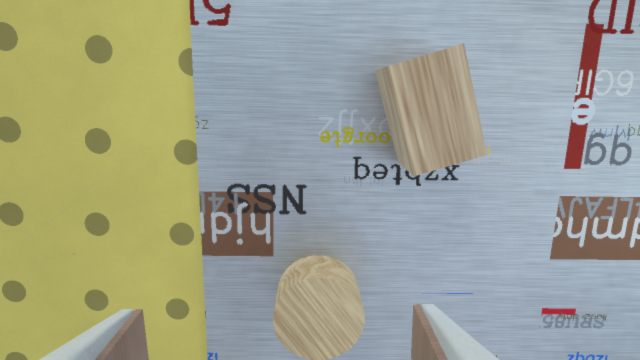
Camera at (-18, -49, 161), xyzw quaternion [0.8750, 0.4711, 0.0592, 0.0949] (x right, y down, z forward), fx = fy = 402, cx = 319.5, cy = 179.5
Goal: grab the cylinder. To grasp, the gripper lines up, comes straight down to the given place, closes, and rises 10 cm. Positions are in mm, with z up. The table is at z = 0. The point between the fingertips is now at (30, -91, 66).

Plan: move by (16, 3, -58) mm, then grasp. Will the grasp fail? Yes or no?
No

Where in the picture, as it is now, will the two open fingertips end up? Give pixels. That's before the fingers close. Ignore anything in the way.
(234, 275) and (404, 272)
